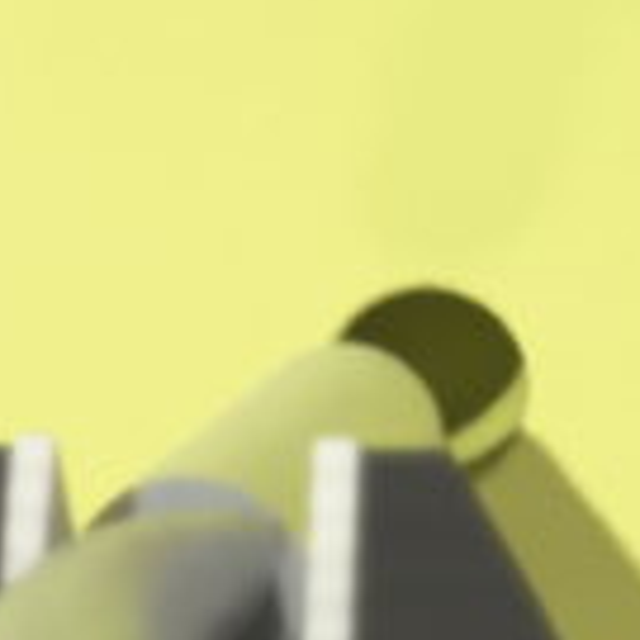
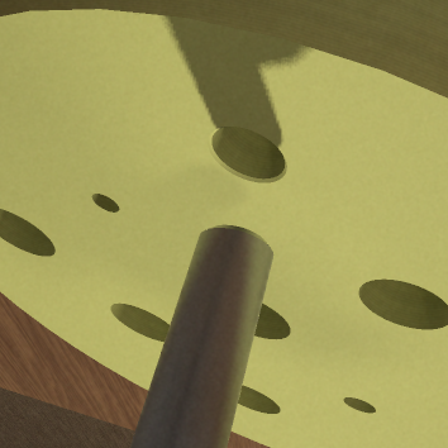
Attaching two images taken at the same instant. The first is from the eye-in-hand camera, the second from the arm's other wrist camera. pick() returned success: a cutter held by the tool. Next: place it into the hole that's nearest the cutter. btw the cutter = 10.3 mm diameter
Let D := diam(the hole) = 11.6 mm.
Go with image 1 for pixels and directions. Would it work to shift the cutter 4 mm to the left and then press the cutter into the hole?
No. That move goes the wrong way. Tilt the cutter's back end 8 deg to the right, pivoting on its leading end. Shift the cutter 4 mm to the right. Then guide it straight in.

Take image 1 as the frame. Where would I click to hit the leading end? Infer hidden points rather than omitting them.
(348, 438)

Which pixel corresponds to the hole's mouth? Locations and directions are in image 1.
(428, 390)

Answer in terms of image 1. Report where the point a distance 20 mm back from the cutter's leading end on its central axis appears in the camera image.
(268, 521)

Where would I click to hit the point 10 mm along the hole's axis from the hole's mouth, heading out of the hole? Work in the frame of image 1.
(424, 424)

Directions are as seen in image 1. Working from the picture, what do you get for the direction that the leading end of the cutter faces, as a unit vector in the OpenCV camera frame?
[0.13, -0.26, 0.96]

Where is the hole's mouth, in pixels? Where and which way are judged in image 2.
(246, 155)

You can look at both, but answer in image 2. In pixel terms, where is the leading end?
(238, 240)

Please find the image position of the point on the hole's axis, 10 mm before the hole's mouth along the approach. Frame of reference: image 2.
(220, 210)

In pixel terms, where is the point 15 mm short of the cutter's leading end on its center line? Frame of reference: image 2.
(206, 351)

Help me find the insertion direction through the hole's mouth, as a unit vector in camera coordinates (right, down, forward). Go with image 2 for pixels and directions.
[0.34, -0.71, 0.61]

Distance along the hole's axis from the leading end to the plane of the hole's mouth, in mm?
13 mm

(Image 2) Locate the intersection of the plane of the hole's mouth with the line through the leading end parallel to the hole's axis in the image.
(270, 168)

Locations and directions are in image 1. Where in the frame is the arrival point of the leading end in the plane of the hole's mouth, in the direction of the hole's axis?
(358, 394)
